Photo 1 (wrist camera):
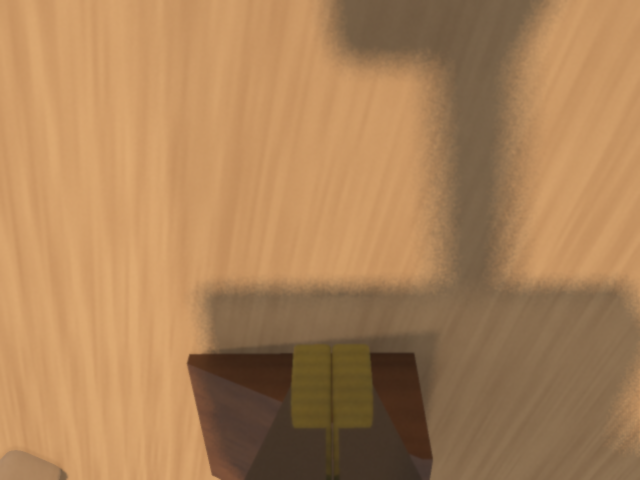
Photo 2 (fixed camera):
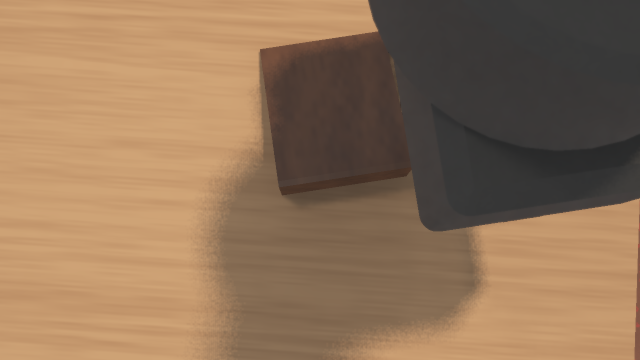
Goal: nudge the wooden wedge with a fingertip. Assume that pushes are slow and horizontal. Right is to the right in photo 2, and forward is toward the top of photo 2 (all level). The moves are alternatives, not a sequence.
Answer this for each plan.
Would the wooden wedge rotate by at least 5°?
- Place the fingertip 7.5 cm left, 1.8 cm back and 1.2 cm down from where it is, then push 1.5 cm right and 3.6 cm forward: Yes
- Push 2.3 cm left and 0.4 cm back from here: No
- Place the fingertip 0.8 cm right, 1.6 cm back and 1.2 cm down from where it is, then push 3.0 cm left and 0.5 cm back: Yes
